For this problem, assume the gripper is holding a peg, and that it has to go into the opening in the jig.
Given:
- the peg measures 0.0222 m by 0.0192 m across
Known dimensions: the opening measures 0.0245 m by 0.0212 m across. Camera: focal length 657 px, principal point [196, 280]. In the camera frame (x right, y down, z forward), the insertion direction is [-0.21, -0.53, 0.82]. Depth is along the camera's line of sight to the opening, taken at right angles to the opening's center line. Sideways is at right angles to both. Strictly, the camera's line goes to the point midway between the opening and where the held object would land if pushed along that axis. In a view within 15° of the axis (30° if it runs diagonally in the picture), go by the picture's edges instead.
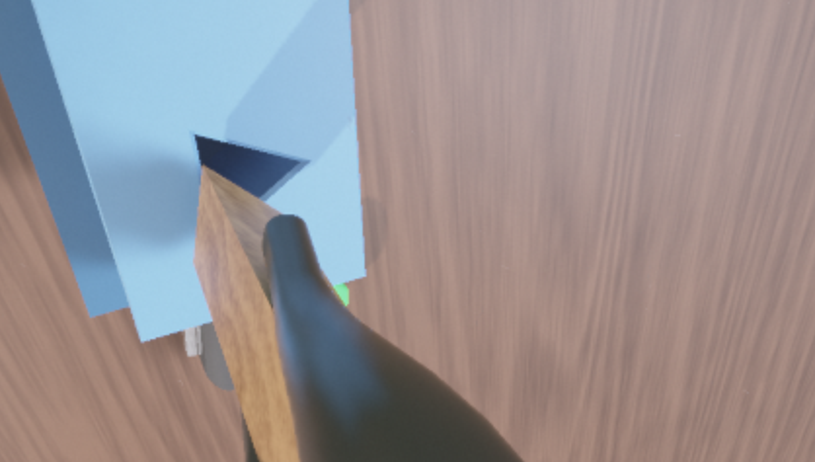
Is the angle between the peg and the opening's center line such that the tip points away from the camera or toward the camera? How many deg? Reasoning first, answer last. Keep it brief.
Tip at [226, 213]
30 mm back along its center line: [263, 289]
If it were straight, that would be at [270, 290]
The difference has a component of 4.9 px toward the camera
At about 4.64 px/mm, that's 4.9 / 4.64 = 1.1 mm
Its back end leans asin(1.1 / 30) = 2° that way, so its tip points away from the camera
So: 2 degrees away
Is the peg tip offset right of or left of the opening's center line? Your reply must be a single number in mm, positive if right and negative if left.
-5.6
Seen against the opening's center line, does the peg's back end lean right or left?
left
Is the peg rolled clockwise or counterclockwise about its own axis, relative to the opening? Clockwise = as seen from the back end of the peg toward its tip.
clockwise
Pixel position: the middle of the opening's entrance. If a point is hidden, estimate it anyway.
[238, 181]
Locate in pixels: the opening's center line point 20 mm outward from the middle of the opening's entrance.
[267, 224]
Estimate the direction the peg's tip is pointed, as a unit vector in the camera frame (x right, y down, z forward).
[-0.17, -0.52, 0.84]
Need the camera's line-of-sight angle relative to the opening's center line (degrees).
29
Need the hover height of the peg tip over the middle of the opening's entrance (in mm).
3.6
